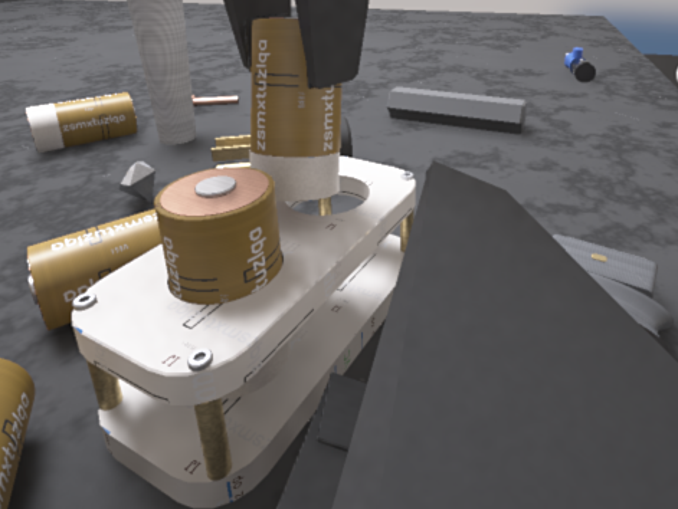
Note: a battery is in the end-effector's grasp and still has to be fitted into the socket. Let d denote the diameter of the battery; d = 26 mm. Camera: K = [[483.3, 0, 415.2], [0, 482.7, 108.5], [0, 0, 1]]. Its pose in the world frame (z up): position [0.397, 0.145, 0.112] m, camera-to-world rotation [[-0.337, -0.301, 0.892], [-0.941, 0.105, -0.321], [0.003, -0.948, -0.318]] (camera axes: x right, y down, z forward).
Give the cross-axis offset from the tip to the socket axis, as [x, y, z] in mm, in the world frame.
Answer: [5.7, -10.7, 0.0]

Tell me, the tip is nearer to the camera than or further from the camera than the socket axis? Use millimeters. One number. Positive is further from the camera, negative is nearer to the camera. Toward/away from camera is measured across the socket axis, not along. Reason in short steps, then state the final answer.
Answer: Tip at [295, 191], socket at [328, 193]
Gap along the axis ≈ 5.6 mm
Pushed straight in, it lands at [296, 207]
Its miss has a component of 10.7 px nearer to the camera
Scale that way ≈ 1.55 px/mm
Offset = 10.7 / 1.55 = 6.9 mm
So: -6.9

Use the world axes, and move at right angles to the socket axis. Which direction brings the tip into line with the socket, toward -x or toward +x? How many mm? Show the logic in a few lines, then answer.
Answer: Move to the right ≈ 10.0 mm, along [-0.11, -0.99, 0.00]
Move further from the camera ≈ 6.9 mm, along [0.99, -0.11, 0.00]
x: 10.0 × -0.11 + 6.9 × 0.99 = 5.7 mm
So: 5.7 mm +x

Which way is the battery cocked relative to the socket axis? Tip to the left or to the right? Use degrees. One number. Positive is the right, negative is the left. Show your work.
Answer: Tip at [295, 191]
30 mm back along its center line: [297, 91]
If it were straight, that would be at [286, 95]
The difference has a component of 10.2 px to the right
At about 3.58 px/mm, that's 10.2 / 3.58 = 2.8 mm
Its top leans asin(2.8 / 30) = 5° that way, so its tip points to the left
So: -5

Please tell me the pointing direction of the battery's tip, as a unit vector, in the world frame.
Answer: [-0.23, 0.12, -0.97]

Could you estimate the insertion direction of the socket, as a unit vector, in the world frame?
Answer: [0.00, 0.00, -1.00]

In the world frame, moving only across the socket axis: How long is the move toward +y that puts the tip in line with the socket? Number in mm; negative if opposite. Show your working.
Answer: Move to the right ≈ 10.0 mm, along [-0.11, -0.99, 0.00]
Move further from the camera ≈ 6.9 mm, along [0.99, -0.11, 0.00]
y: 10.0 × -0.99 + 6.9 × -0.11 = -10.7 mm
So: -10.7

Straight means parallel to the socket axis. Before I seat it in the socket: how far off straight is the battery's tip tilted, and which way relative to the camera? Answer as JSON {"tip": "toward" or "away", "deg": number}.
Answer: {"tip": "toward", "deg": 14}
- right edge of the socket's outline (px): [369, 188]
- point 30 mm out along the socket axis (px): [322, 104]
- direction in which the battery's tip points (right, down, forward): [-0.04, 1.00, 0.07]
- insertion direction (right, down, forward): [0.00, 0.95, 0.32]
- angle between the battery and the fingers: 15 deg
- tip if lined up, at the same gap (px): [327, 177]
